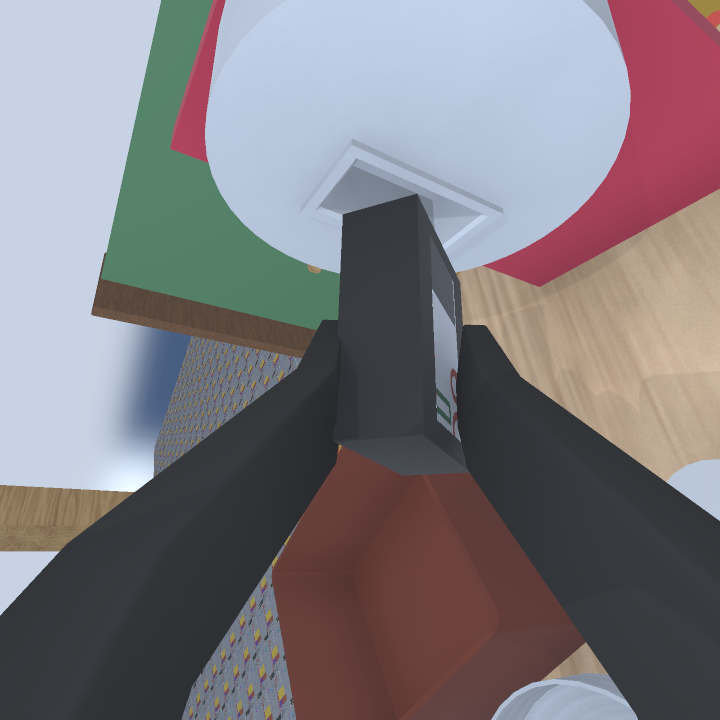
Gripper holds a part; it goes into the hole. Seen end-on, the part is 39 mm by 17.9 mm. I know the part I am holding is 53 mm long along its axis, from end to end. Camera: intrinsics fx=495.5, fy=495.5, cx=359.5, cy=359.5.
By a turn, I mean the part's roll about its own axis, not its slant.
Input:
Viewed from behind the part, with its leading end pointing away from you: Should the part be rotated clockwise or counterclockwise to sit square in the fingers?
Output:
clockwise
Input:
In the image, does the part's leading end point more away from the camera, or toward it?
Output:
away
